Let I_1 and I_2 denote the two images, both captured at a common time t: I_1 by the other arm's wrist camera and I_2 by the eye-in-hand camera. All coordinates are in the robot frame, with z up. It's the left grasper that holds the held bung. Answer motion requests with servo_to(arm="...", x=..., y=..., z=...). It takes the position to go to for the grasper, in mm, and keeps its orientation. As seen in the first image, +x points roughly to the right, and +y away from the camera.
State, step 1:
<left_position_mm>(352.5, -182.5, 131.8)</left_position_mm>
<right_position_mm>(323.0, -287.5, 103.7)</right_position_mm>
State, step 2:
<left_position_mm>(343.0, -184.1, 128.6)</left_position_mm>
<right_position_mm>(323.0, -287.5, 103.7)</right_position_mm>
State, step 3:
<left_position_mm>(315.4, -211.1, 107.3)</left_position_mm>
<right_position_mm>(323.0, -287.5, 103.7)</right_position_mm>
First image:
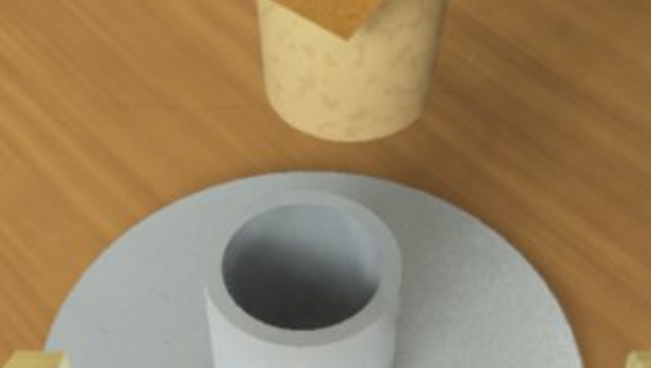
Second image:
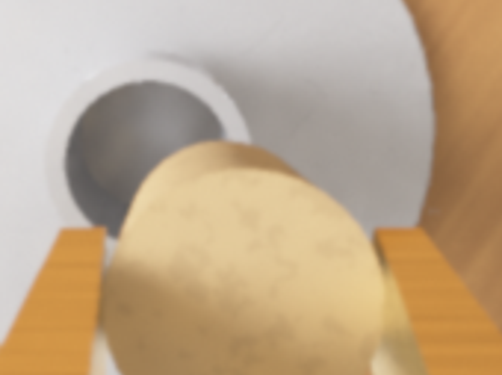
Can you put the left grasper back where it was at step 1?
servo_to(arm="left", x=352.5, y=-182.5, z=131.8)
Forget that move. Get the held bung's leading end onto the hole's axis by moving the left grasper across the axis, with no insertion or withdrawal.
servo_to(arm="left", x=308.5, y=-221.5, z=107.3)
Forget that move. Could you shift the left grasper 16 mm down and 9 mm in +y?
servo_to(arm="left", x=315.4, y=-202.1, z=91.3)
